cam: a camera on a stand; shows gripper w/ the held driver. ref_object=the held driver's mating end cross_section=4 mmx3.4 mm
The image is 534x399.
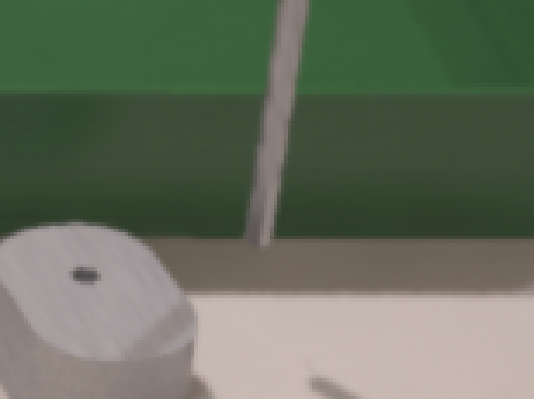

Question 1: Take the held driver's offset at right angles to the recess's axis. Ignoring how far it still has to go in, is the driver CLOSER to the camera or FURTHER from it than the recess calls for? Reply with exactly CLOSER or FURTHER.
FURTHER
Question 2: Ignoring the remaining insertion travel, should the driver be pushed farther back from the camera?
No.
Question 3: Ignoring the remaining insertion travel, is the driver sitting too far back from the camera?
Yes.
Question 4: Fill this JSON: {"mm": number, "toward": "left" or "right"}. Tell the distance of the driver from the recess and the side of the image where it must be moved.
{"mm": 23.8, "toward": "left"}
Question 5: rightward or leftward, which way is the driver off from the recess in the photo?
rightward
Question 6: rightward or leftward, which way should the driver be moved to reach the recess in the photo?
leftward
